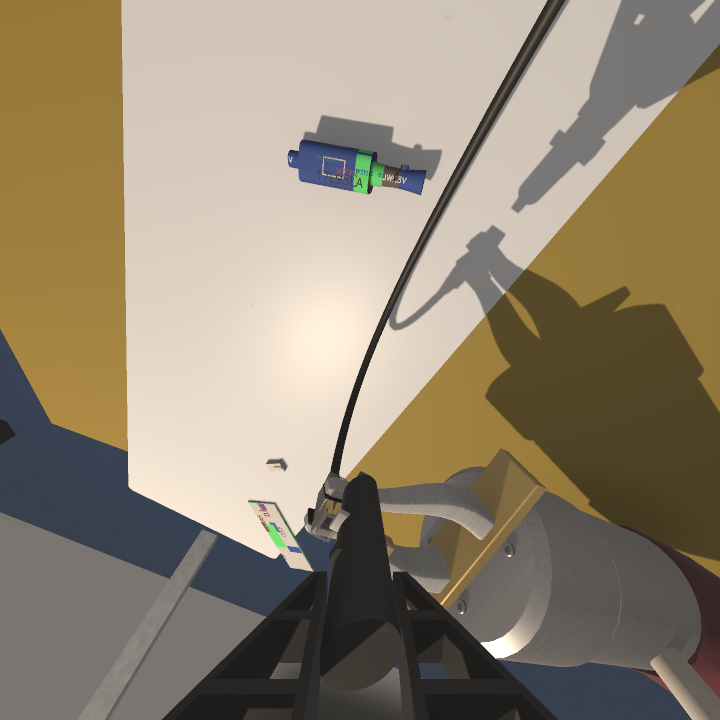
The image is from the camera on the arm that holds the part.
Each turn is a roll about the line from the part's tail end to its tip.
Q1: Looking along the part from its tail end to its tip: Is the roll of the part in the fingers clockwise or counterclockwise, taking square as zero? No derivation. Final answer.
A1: clockwise
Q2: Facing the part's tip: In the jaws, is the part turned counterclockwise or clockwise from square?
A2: counterclockwise
